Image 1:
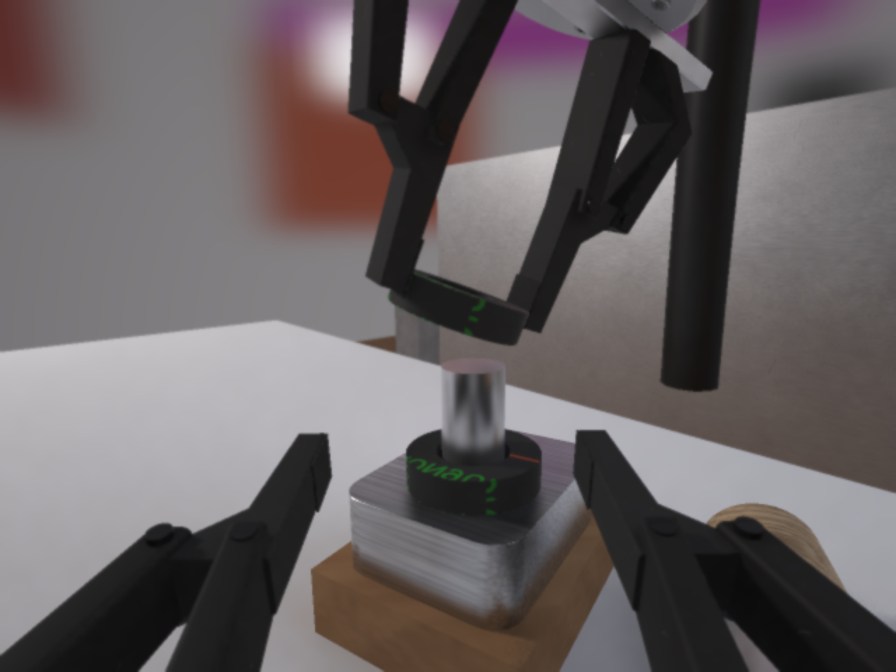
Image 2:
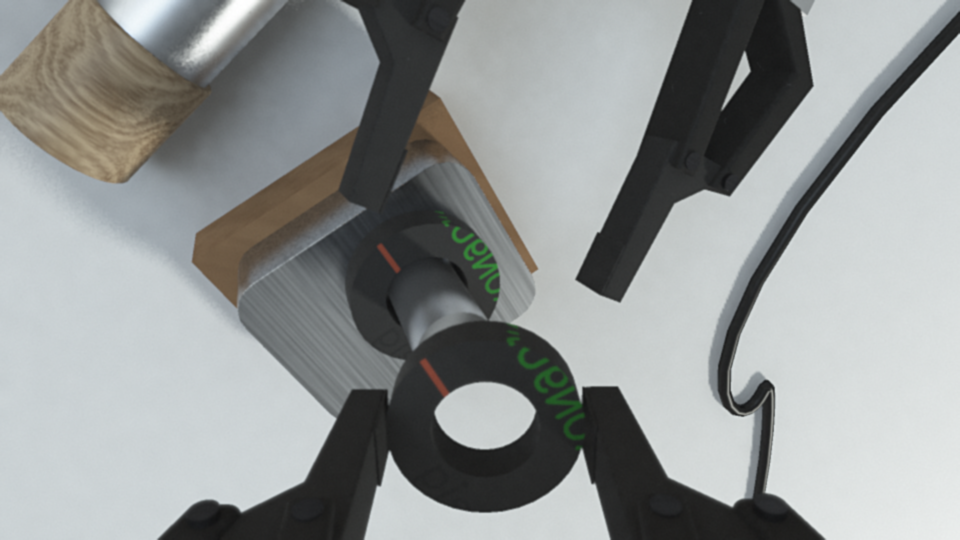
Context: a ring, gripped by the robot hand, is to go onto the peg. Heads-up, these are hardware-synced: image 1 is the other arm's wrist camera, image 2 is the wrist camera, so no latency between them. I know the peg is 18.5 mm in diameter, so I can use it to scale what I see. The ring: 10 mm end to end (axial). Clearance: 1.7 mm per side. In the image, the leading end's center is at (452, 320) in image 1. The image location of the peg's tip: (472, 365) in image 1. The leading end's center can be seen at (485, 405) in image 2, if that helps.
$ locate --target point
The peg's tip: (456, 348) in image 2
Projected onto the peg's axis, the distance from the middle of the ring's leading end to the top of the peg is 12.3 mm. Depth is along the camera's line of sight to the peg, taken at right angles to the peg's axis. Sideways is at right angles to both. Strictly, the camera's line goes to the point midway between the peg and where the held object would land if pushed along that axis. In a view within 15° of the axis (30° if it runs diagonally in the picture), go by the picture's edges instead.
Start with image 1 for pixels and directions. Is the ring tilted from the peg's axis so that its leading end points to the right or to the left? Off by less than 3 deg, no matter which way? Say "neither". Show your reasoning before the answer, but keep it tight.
Leading end at (452, 320)
10 mm back along its center line: (464, 288)
If it were straight, that would be at (452, 286)
The difference has a component of 12.0 px to the right
At about 3.47 px/mm, that's 12.0 / 3.47 = 3.5 mm
Its rear end leans asin(3.5 / 10) = 20° that way, so its leading end points to the left
=> left
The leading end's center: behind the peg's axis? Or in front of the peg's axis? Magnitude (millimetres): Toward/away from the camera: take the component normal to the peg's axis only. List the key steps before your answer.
Image 1: leading end at (452, 320), peg at (472, 365)
Image 2: leading end at (485, 405), peg at (456, 348)
Let g be the gap along the axis, d the offset away from image 1's camera, and s the offset to the right in image 1
s ≈ -5.8 mm
In image 1 it looks 13.1 mm out along the axis: 0.97 g + 0.24 d = 13.1
In image 2 it looks -0.6 mm across the axis (right is positive): -0.79 d - 0.61 s = -0.6
Solving: g = 12.2 mm, d = 5.2 mm
=> behind, 5.2 mm
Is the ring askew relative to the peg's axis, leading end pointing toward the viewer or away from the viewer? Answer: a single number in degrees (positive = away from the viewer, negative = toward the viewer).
-2
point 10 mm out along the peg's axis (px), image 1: (472, 331)
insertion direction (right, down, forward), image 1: [0.01, 0.98, 0.19]
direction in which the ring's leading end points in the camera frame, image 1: [-0.34, 0.93, 0.15]
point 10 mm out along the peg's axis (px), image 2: (470, 373)
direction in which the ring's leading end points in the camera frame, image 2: [0.00, -0.32, 0.95]
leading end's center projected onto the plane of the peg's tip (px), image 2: (467, 373)
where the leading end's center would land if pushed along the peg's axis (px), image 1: (452, 361)
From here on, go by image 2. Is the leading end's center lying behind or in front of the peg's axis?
behind
